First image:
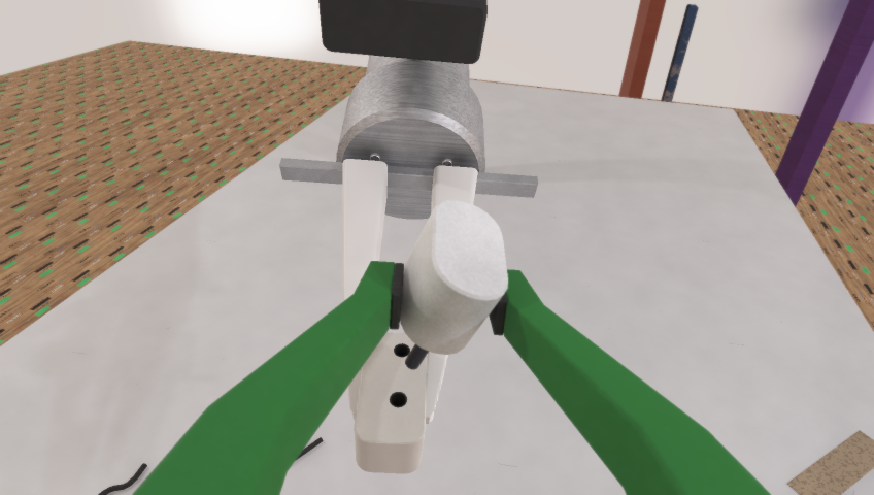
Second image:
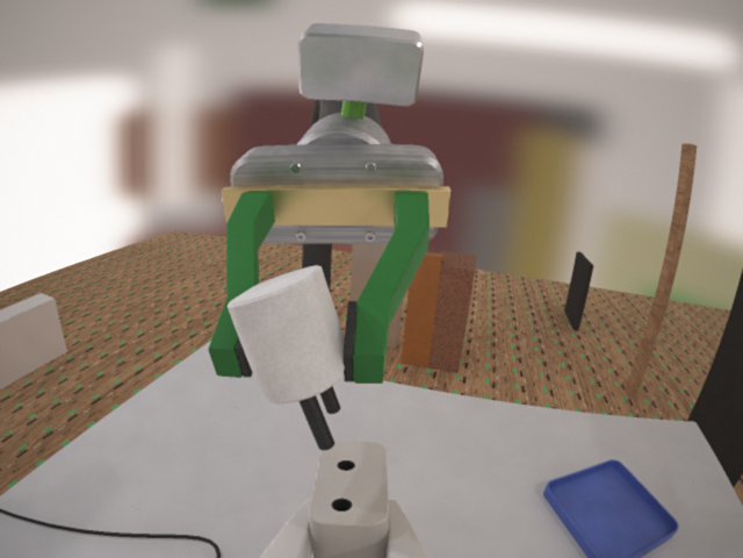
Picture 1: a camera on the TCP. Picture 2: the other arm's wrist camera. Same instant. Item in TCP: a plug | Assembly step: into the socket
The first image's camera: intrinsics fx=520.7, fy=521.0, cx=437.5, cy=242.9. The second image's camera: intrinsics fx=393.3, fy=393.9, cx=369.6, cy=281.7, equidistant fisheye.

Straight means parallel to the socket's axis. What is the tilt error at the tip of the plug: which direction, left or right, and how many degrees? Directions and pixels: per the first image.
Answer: Left, 17.8°
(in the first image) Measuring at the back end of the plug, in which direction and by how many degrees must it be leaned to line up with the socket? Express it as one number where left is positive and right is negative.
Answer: +17.8°
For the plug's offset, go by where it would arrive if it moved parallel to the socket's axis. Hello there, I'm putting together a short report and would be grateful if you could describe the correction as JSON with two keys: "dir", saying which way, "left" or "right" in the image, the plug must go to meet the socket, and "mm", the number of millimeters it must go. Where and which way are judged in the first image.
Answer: {"dir": "left", "mm": 3.2}
